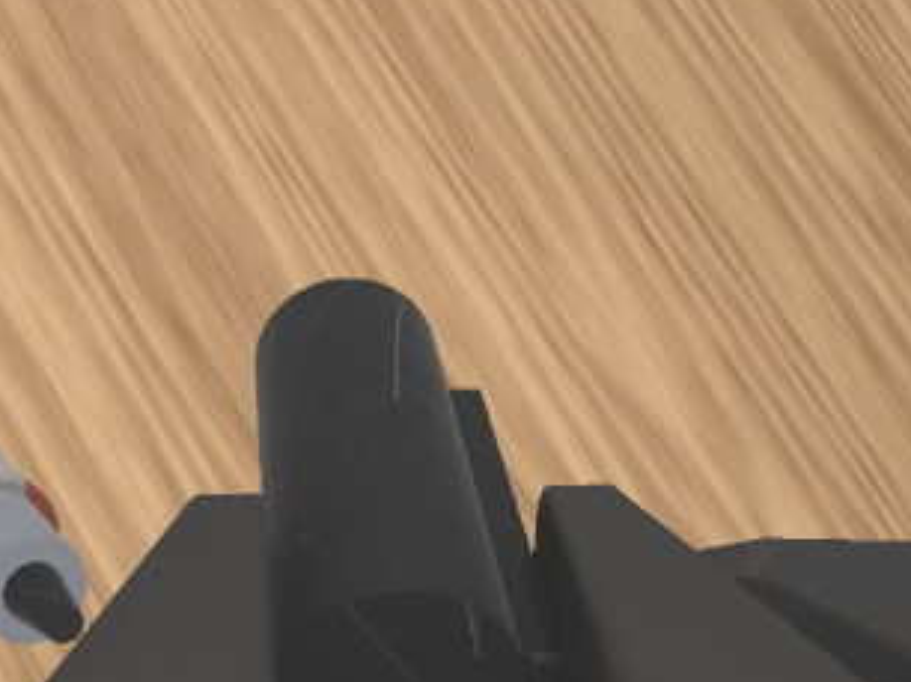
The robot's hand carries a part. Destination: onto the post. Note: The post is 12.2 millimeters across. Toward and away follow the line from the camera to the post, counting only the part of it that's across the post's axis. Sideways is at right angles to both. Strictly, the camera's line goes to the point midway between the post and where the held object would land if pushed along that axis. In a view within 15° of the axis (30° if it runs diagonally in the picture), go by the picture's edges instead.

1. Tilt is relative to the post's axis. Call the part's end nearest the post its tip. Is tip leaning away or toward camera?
away
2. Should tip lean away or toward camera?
toward
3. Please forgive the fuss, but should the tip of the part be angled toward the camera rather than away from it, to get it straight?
Yes
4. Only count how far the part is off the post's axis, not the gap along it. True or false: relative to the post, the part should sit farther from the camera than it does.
False
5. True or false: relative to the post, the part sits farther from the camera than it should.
True
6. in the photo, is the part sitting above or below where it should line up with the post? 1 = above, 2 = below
1
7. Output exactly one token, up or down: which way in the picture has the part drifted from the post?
up
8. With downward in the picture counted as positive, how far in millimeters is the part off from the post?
-33.8 mm
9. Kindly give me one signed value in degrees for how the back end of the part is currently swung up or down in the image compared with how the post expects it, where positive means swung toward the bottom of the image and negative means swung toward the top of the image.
+25°
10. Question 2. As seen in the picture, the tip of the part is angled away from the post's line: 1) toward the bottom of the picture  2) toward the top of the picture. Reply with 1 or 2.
2
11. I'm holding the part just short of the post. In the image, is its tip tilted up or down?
Up
